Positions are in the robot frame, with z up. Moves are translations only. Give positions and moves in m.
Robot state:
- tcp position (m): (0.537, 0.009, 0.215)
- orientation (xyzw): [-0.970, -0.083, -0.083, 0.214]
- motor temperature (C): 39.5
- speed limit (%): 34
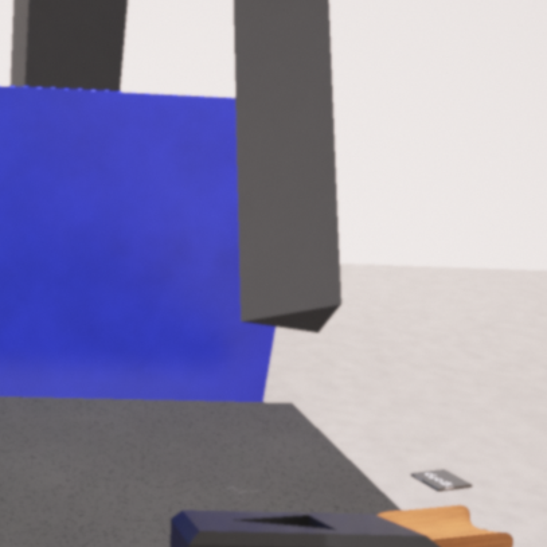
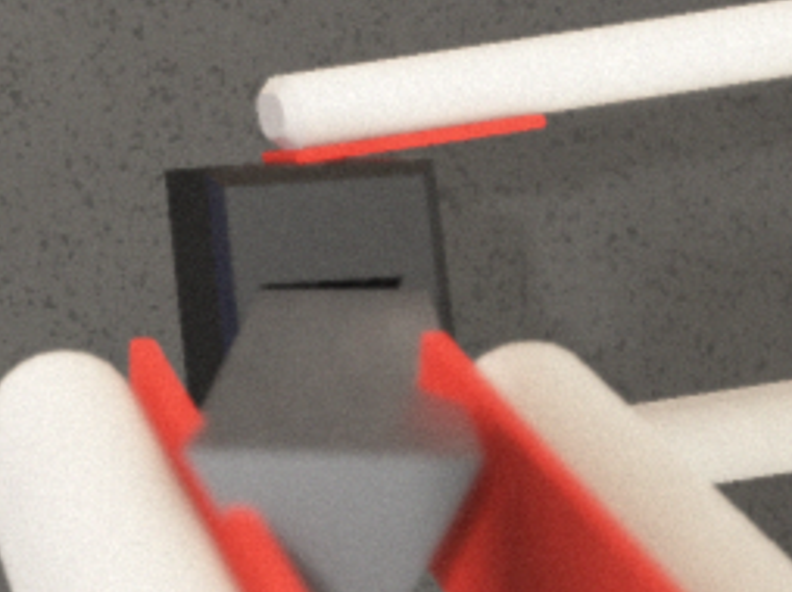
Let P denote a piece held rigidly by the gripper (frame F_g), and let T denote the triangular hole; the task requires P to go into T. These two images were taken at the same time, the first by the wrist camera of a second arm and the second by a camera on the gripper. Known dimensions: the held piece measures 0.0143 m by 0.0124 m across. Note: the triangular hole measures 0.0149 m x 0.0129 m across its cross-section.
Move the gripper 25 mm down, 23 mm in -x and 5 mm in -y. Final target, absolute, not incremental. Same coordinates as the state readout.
(0.514, 0.004, 0.190)
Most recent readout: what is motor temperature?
39.5 C
